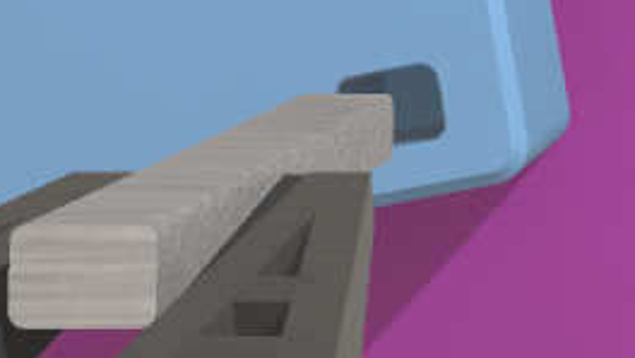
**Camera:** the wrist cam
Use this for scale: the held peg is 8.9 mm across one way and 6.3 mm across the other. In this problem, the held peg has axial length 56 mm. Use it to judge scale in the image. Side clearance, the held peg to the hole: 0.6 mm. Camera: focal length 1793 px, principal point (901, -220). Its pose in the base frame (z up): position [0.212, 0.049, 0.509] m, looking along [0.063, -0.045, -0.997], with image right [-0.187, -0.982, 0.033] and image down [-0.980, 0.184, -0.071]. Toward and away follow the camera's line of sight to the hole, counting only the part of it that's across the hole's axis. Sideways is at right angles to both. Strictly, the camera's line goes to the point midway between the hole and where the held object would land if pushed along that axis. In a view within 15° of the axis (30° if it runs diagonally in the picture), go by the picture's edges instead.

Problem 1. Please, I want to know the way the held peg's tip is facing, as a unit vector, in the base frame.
[0.04, -0.01, -1.00]

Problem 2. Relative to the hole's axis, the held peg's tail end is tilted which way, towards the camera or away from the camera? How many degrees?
Away, 1°

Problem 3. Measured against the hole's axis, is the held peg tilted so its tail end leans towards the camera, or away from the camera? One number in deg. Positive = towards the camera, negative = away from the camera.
-1

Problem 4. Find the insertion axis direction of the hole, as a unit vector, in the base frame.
[0.00, 0.00, -1.00]

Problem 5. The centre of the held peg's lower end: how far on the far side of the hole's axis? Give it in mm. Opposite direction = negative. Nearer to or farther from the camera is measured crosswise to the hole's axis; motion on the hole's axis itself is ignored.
+0.7

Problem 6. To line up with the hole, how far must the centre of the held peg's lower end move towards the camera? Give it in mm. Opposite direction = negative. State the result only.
+0.7

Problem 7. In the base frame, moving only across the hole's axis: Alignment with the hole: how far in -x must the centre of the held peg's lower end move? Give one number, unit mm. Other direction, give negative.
0.0

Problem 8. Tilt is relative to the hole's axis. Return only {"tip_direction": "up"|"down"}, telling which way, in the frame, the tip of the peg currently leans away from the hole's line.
{"tip_direction": "up"}

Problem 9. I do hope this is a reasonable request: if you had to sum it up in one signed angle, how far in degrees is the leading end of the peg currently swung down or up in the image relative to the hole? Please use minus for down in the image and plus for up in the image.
+2°

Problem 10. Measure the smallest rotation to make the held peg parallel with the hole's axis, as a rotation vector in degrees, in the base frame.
[1, 2, 0]

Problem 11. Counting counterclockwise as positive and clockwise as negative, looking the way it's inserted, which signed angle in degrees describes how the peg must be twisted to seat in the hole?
11°

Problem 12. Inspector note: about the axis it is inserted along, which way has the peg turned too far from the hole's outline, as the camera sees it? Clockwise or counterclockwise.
clockwise

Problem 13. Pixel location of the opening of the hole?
(389, 109)

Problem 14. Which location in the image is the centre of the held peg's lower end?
(344, 127)

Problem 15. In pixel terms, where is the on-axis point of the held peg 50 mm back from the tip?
(124, 252)

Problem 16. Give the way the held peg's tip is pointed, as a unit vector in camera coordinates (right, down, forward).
[-0.03, 0.03, 1.00]

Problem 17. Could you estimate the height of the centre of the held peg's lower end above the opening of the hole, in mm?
13.5 mm

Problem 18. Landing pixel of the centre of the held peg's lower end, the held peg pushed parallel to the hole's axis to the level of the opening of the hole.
(382, 111)

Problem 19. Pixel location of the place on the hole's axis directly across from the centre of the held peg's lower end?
(352, 126)

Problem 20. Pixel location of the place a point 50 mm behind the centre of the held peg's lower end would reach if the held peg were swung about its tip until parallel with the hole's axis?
(130, 222)

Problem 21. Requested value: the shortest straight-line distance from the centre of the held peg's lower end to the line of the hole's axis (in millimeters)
0.7 mm
